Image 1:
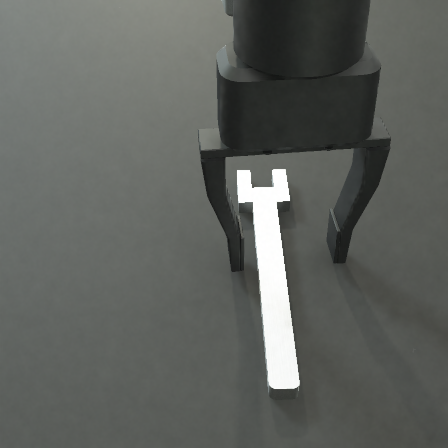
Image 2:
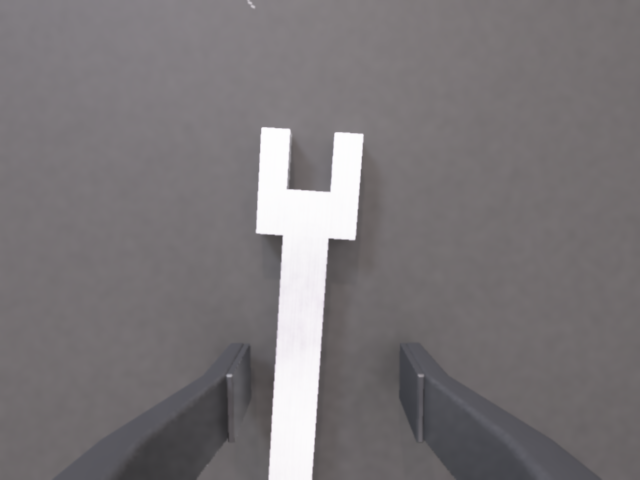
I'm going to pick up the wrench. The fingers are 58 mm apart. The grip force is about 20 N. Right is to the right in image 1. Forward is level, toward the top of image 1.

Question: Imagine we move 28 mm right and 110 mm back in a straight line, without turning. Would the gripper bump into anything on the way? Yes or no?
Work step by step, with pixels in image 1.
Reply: Path of the gripper's tip: (286, 255) to (352, 395)
Height above the table: 6 mm to 6 mm
After 42 mm, a finger hits the wrench at (262, 313).
Answer: Yes
